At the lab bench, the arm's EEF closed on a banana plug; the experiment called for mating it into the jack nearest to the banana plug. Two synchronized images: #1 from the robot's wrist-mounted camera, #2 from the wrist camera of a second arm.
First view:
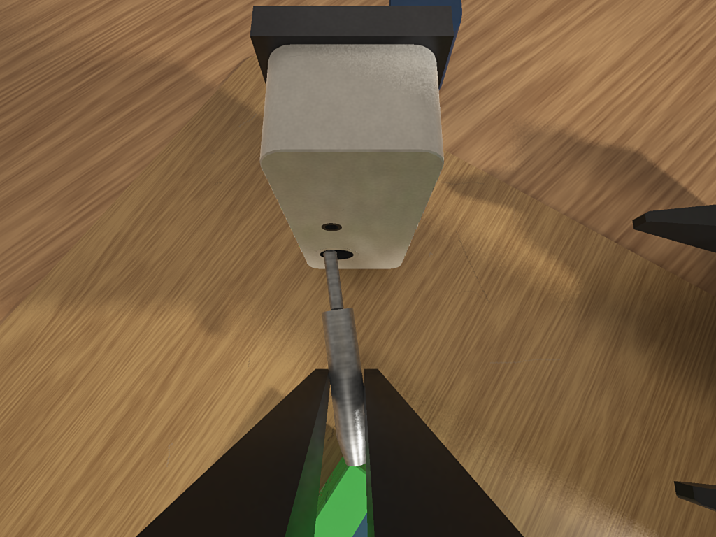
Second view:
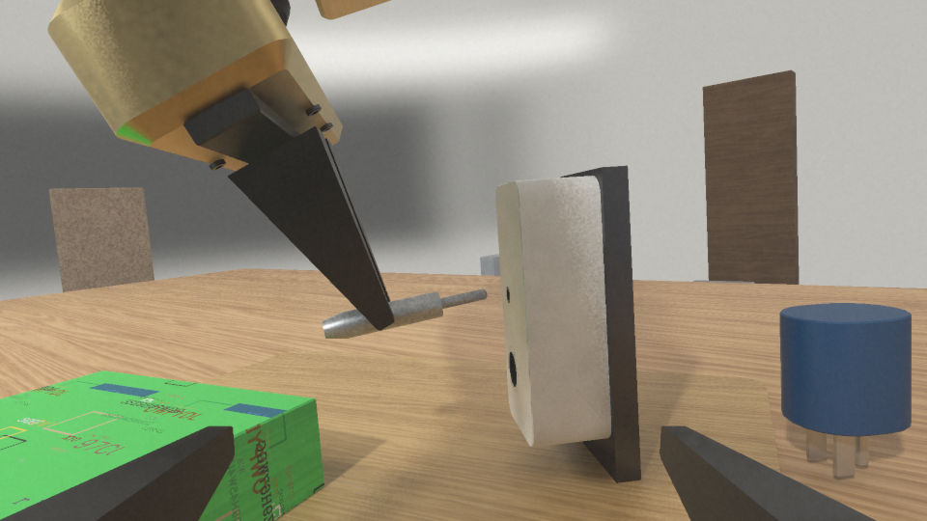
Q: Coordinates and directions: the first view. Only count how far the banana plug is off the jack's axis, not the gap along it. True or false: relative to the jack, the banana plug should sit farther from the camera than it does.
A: True
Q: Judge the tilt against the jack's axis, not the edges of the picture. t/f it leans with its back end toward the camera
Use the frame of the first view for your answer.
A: false
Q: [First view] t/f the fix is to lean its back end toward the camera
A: true
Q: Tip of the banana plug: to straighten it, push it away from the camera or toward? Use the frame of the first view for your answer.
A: Away
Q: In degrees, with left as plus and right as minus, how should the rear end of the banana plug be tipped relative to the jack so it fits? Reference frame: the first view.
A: +8.5°
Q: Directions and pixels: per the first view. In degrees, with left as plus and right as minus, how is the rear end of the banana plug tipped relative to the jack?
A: -8.5°
